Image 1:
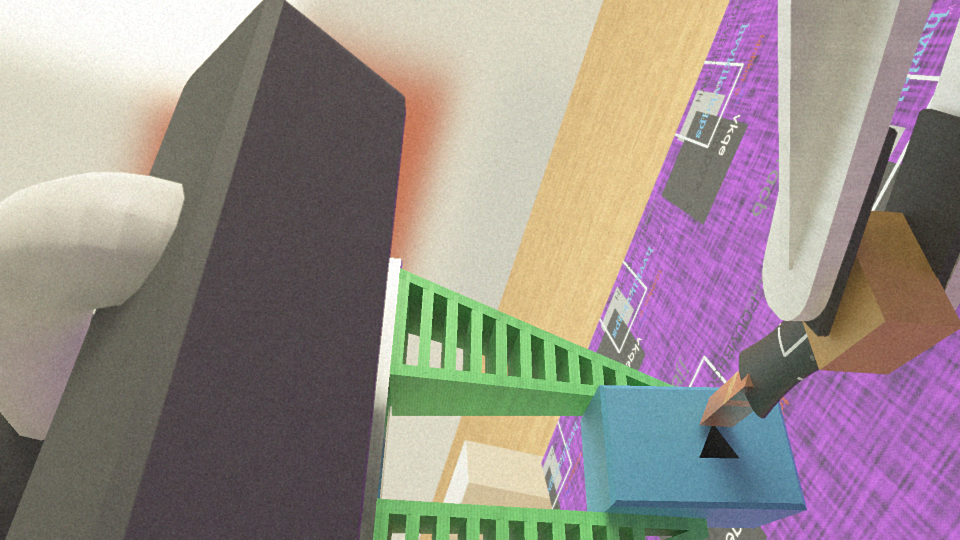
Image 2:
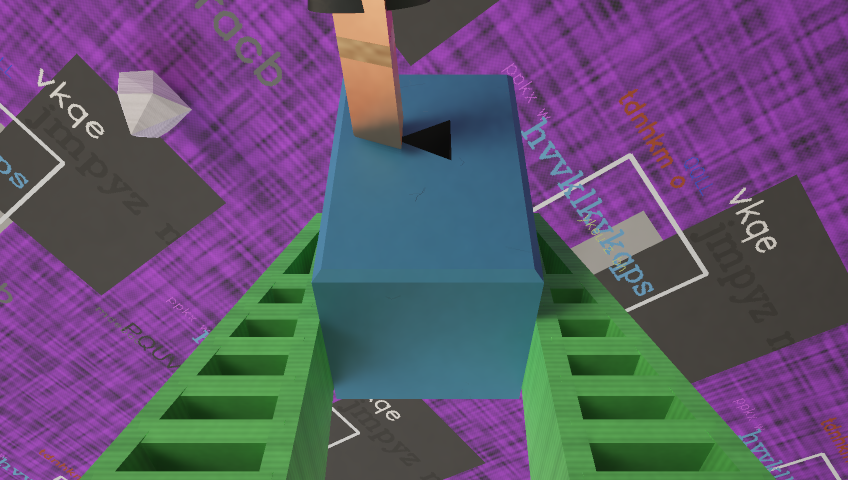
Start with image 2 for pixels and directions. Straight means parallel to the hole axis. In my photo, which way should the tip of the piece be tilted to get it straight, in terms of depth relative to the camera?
Away from the camera
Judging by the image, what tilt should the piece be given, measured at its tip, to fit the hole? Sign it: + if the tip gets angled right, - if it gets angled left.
-3.9°
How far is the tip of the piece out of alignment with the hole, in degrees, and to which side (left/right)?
3.9 degrees, right
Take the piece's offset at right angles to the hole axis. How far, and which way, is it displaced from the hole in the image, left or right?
6.1 mm left
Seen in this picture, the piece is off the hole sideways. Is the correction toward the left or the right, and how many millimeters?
Toward the right, 6.1 mm
